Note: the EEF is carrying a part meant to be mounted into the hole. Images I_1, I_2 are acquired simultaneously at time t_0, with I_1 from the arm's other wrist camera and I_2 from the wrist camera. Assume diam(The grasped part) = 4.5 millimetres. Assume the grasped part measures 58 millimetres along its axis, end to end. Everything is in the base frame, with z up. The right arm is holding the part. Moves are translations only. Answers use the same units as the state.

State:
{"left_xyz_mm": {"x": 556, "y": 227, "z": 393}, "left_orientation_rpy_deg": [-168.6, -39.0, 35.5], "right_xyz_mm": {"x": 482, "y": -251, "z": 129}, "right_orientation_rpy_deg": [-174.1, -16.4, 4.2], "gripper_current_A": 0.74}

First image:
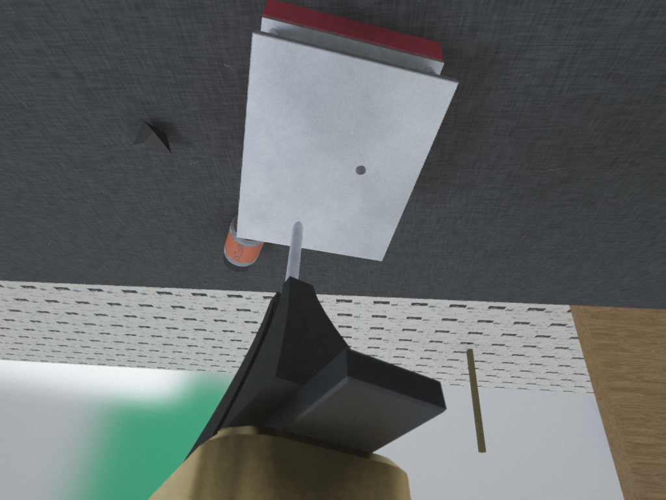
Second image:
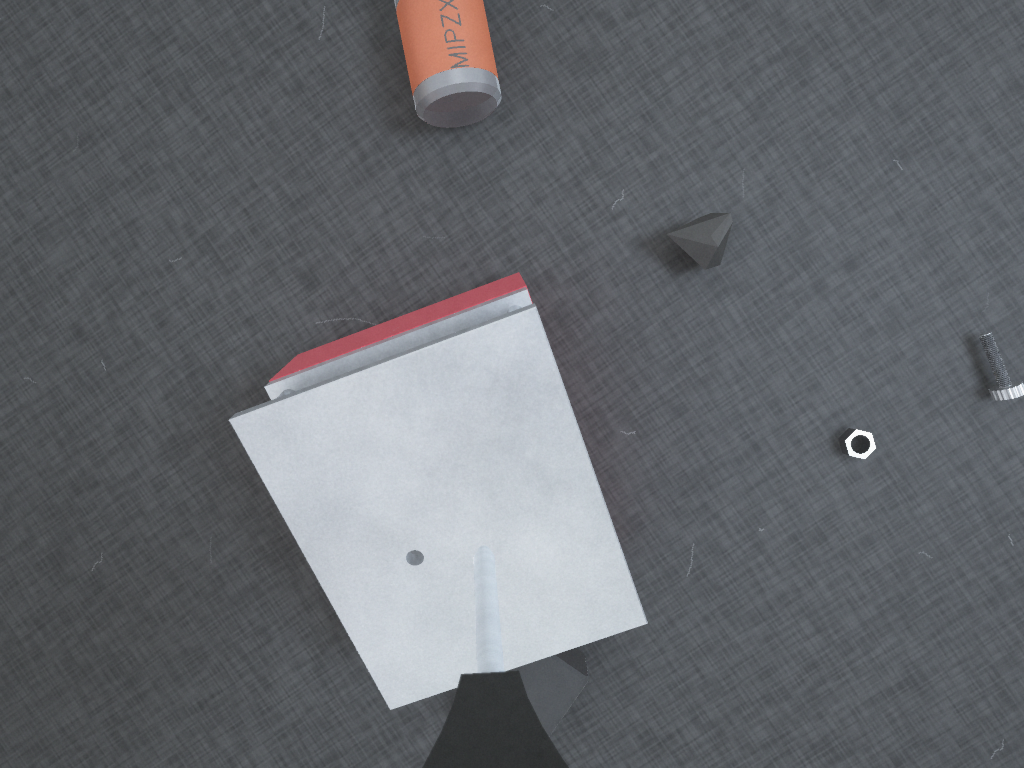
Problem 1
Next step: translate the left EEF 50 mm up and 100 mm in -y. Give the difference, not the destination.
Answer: {"x": 0, "y": -100, "z": 50}
